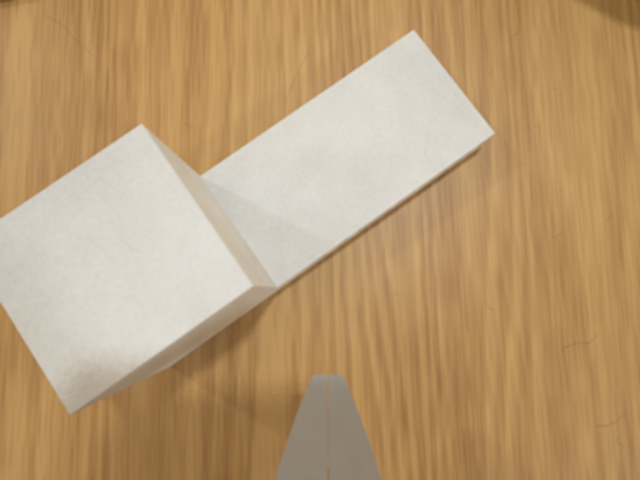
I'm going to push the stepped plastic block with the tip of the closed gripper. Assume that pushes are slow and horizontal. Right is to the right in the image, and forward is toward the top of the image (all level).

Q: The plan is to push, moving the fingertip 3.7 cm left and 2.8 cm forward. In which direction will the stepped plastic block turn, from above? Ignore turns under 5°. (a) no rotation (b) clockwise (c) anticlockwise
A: b

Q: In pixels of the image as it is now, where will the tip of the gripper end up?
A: (177, 279)

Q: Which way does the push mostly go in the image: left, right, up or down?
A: left

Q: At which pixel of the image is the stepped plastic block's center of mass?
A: (220, 234)

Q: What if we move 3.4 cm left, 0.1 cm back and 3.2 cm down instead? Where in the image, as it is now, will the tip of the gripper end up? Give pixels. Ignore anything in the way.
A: (217, 377)

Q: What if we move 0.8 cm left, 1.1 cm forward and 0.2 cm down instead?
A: (296, 350)
